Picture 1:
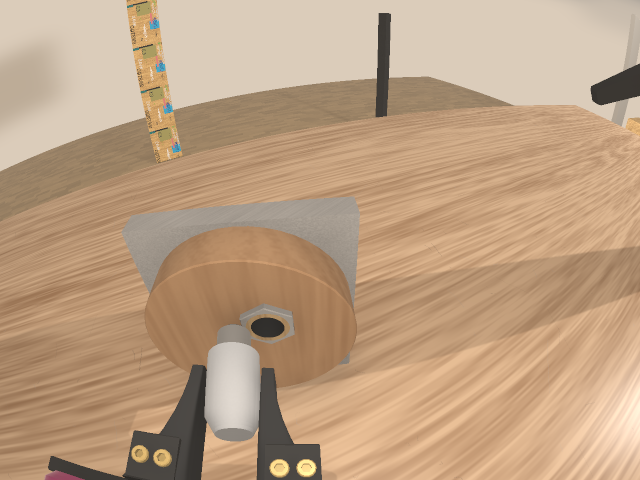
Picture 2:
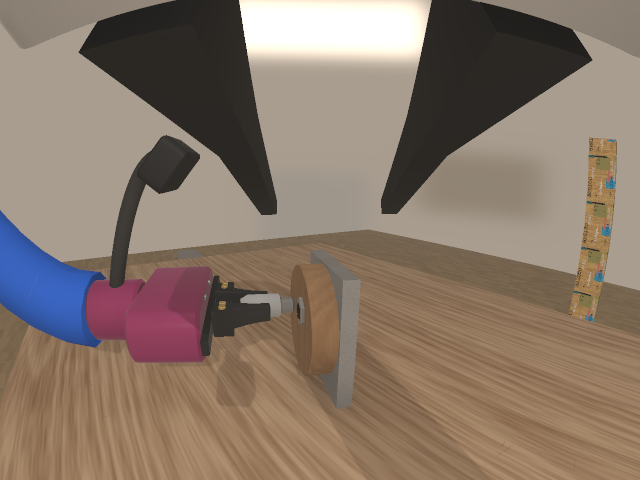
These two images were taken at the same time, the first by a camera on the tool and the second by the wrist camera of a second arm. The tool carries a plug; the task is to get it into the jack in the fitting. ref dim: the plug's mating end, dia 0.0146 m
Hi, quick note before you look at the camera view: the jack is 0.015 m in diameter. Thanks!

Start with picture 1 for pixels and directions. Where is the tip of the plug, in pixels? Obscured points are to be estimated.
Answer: [234, 331]

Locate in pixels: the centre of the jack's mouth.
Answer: [267, 327]

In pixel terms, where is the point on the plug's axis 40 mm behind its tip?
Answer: [233, 414]

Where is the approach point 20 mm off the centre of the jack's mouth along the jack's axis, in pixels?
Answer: [267, 366]

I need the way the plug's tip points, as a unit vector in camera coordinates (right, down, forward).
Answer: [-0.16, -0.58, 0.80]

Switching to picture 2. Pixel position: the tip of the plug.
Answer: [293, 304]

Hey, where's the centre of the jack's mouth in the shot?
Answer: [298, 311]

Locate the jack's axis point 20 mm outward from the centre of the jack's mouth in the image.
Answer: [275, 312]

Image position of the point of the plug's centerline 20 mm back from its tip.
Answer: [272, 305]

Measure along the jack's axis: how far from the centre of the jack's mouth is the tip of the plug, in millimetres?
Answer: 1.8 mm

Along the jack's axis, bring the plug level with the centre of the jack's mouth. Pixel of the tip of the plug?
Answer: [295, 304]

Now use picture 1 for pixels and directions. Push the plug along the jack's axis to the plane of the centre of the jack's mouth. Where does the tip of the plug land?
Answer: [234, 328]

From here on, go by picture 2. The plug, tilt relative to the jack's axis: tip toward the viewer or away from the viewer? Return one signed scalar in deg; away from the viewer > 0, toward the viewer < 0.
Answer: 4

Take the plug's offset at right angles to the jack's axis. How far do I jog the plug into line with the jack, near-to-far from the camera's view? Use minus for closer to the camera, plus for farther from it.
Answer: -13.3 mm

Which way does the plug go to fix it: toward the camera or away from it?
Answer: Toward the camera, 13.3 mm.
